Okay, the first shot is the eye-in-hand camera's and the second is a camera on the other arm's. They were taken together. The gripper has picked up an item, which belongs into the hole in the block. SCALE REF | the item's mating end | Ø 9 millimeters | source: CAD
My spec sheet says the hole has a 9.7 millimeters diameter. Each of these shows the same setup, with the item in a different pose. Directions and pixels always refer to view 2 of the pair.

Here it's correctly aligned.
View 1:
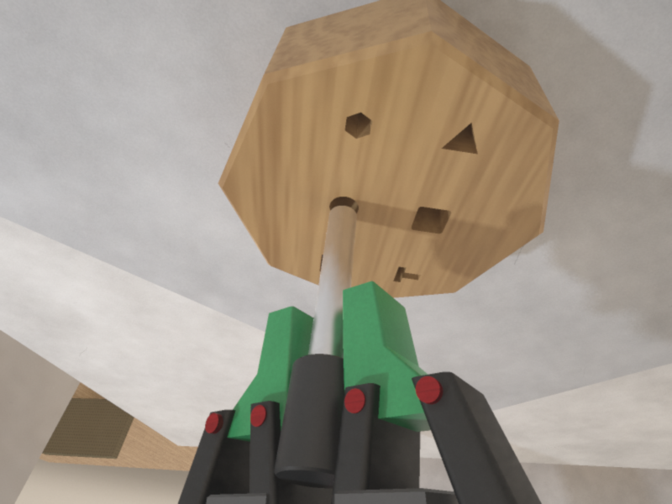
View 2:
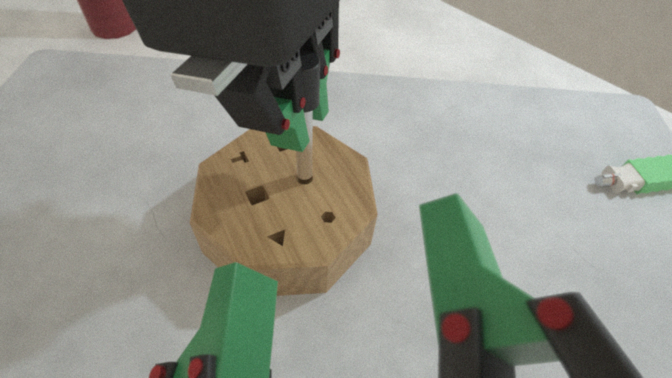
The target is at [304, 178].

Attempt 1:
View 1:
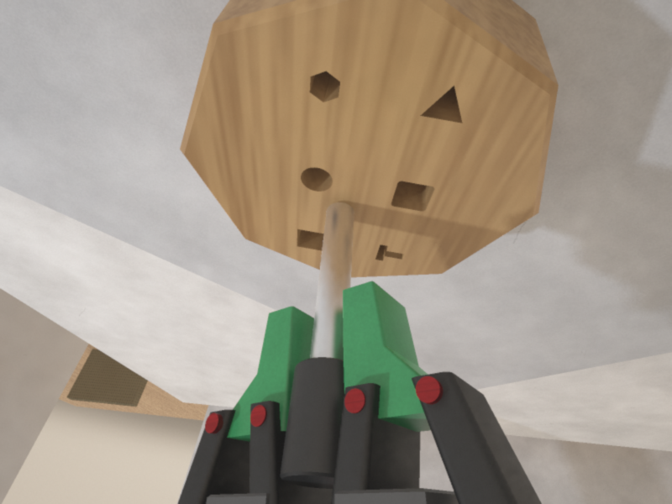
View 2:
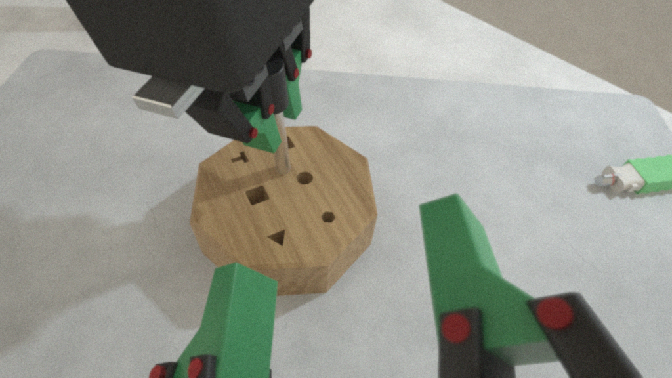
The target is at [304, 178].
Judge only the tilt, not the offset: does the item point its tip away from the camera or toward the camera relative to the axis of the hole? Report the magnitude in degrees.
4 degrees away
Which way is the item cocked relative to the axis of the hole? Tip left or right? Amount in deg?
3 degrees right
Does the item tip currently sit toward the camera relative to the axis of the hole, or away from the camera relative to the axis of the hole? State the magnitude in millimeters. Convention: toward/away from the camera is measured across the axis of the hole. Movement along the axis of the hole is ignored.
7.1 mm away
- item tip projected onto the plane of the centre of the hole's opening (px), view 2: [283, 169]
